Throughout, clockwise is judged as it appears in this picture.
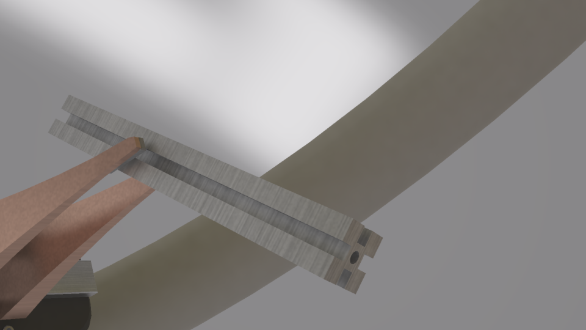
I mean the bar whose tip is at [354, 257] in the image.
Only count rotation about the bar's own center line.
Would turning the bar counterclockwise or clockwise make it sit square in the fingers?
Counterclockwise

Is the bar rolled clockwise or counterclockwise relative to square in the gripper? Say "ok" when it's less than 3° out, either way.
Clockwise
